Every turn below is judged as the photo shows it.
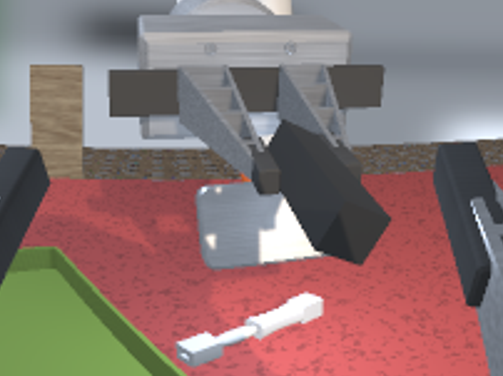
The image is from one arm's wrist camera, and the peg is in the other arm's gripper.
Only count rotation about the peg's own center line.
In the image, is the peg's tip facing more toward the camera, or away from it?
toward
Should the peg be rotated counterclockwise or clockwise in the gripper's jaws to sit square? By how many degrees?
counterclockwise, 27 degrees
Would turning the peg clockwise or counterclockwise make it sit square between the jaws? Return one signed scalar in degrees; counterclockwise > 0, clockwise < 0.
27
